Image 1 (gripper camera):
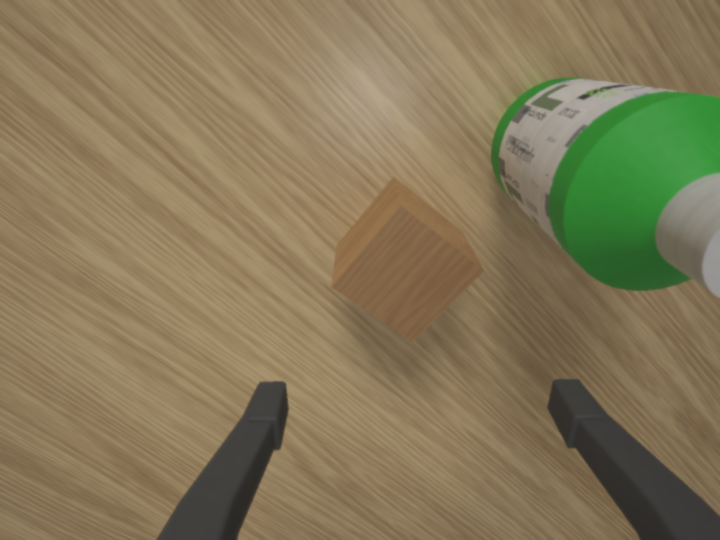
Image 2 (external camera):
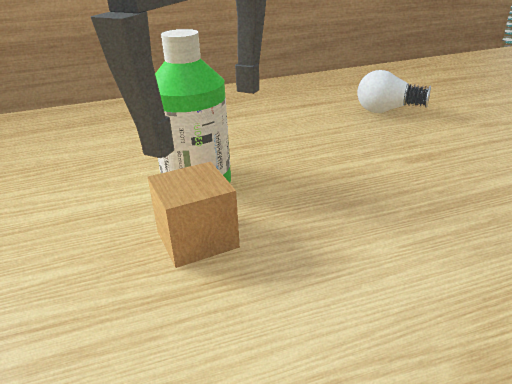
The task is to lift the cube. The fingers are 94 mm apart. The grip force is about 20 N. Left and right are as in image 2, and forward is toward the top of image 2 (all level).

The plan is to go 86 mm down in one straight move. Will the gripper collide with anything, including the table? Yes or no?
No
